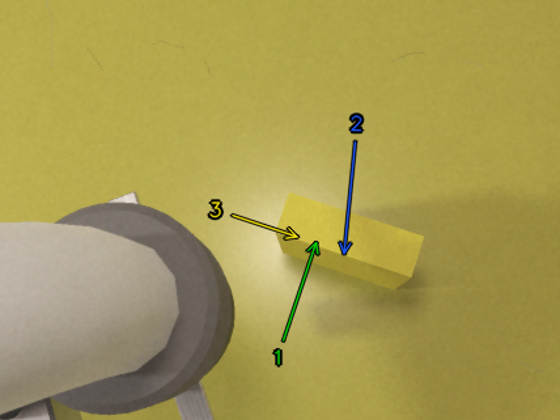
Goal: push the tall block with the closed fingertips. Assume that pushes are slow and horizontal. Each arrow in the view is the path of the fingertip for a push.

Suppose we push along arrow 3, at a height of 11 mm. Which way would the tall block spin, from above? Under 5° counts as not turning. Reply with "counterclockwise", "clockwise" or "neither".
neither

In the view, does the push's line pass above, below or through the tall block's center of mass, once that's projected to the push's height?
Through it

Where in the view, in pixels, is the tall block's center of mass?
(346, 245)

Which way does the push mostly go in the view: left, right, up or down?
right

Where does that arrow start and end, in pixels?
From (232, 215) to (296, 236)
